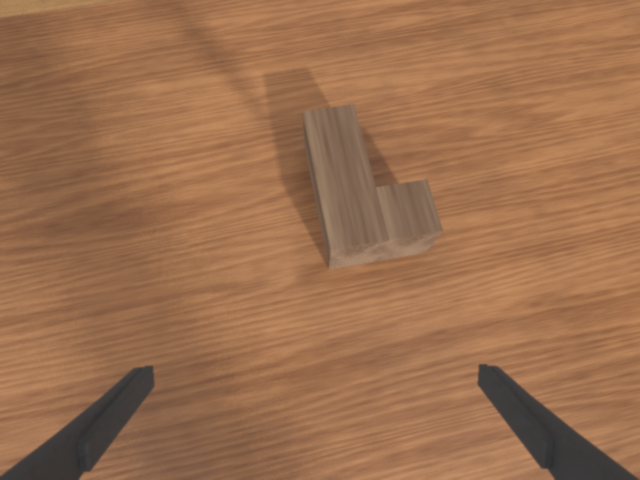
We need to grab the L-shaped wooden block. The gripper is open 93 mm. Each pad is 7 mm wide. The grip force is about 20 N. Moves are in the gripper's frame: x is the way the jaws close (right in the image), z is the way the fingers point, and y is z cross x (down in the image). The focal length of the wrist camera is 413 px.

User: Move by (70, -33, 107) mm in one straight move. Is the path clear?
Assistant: No.

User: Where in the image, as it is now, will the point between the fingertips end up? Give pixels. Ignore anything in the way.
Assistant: (447, 218)

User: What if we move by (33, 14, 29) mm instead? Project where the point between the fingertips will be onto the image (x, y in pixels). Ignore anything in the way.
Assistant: (407, 370)

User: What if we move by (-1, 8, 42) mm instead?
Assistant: (313, 341)

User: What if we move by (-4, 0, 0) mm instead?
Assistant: (303, 374)

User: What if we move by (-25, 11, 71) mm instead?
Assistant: (261, 322)

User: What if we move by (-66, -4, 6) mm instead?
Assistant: (96, 352)

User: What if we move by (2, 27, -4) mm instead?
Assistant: (324, 467)

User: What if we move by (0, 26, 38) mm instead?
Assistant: (316, 390)

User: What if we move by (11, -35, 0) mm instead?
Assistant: (356, 255)
